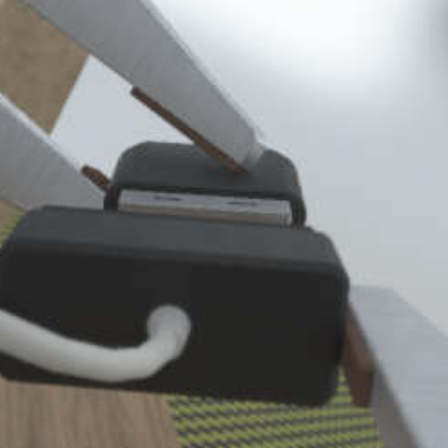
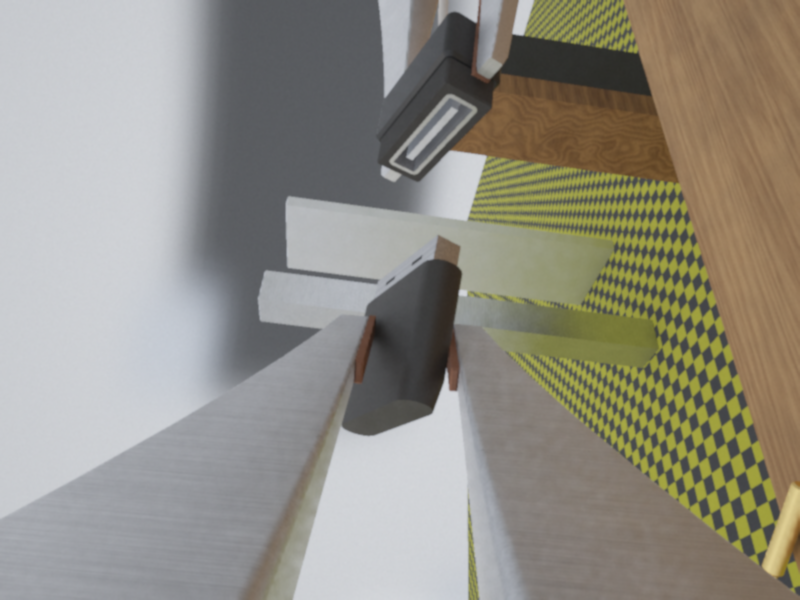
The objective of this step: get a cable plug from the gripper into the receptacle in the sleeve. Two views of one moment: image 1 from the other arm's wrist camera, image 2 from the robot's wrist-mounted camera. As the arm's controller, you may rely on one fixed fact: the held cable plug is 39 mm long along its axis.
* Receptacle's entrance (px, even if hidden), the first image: (173, 266)
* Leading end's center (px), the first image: (203, 225)
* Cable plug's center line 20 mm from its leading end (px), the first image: (205, 191)
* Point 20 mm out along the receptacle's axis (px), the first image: (176, 228)
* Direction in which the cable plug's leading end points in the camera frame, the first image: [-0.07, 0.30, -0.95]
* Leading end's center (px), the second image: (416, 264)
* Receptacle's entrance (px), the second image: (430, 137)
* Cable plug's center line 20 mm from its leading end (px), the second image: (401, 338)
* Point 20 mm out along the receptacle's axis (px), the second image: (422, 199)
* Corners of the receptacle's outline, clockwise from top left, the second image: (449, 97), (473, 109), (414, 172), (393, 162)
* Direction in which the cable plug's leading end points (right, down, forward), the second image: [0.19, -0.85, 0.49]
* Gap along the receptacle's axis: 35.5 mm
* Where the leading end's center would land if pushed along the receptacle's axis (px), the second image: (431, 151)
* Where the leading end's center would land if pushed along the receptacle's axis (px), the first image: (204, 290)
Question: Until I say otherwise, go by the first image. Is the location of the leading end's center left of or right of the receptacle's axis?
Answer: Right
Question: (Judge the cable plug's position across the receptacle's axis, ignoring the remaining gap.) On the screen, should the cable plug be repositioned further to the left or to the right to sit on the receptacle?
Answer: It should be repositioned further to the left.
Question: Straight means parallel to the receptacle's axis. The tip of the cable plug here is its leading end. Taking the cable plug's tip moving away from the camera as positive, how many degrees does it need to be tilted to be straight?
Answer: -4°
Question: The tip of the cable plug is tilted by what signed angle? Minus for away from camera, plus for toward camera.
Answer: -4°
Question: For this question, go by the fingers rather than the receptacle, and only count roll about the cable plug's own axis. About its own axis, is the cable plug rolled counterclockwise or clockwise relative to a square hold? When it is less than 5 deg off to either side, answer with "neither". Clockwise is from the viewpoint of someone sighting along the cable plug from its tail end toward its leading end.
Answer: Clockwise
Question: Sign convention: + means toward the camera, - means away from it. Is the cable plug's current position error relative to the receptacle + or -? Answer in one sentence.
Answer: The error is -.
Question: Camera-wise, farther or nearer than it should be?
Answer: Farther
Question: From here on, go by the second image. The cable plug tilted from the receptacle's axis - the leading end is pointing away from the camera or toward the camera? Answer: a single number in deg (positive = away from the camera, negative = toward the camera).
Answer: 1
